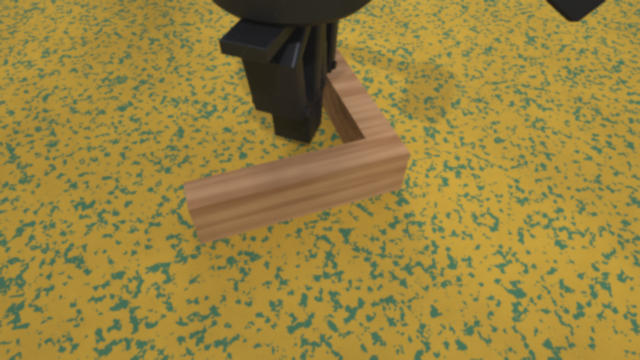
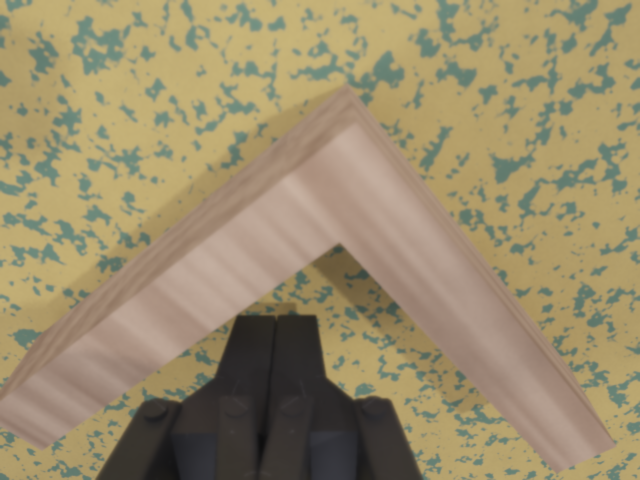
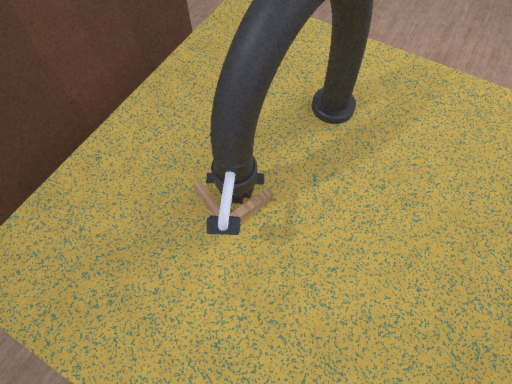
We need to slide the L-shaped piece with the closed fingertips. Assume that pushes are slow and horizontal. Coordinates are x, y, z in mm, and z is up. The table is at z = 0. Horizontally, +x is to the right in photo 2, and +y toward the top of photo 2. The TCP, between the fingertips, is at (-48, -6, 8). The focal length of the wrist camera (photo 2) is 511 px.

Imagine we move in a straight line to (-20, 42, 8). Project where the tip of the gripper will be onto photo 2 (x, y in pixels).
(406, 164)

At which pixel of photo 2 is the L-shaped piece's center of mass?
(320, 298)

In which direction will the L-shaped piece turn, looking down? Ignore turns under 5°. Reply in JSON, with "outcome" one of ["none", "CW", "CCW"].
{"outcome": "none"}
